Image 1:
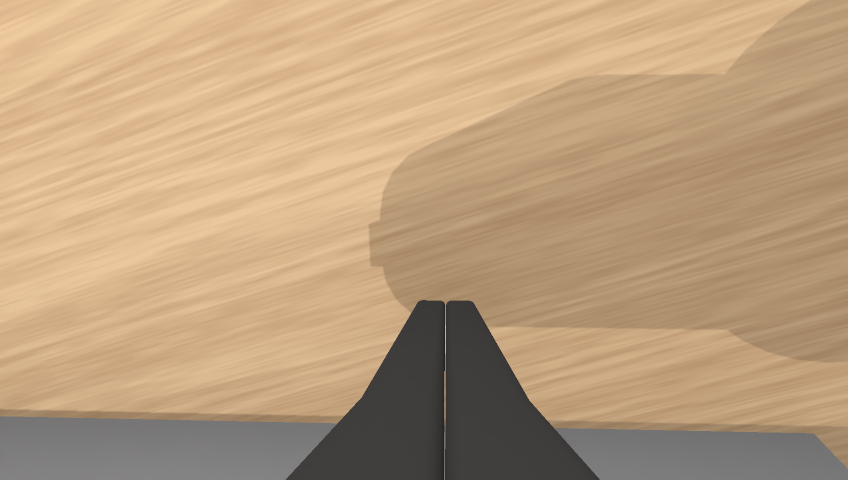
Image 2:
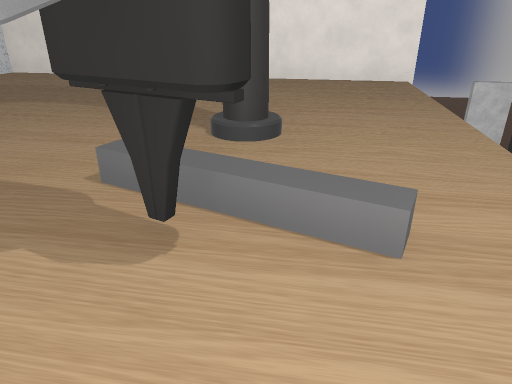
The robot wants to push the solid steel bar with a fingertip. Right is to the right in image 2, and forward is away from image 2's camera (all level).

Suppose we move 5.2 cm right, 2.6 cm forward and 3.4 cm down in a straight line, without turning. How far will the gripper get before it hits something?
About 2.1 cm
